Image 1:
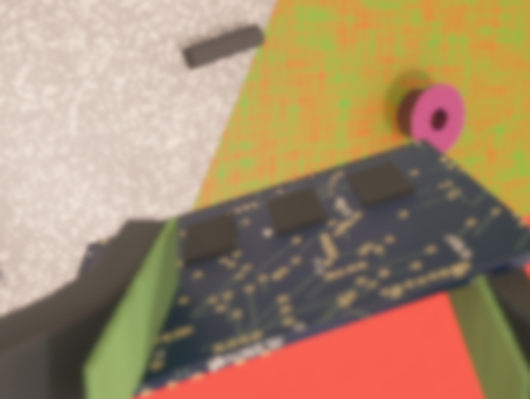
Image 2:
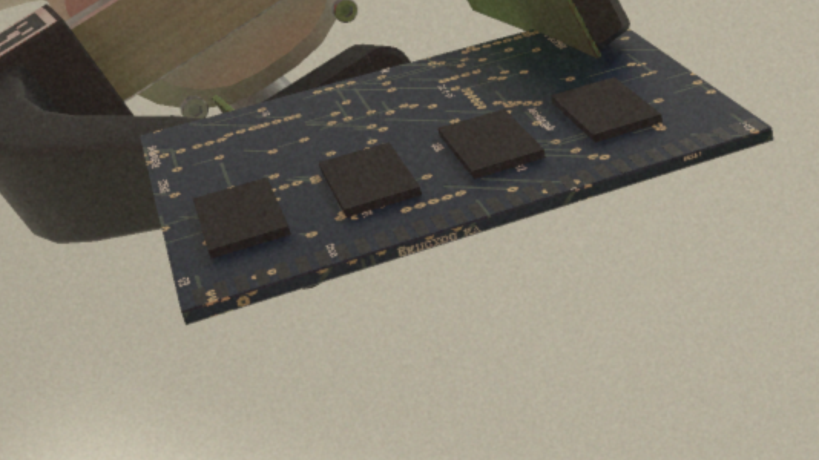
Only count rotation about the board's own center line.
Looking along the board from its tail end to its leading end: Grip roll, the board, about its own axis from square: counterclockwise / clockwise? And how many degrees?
17 deg counterclockwise
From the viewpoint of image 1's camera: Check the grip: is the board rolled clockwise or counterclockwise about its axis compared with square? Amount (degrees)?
17 deg counterclockwise
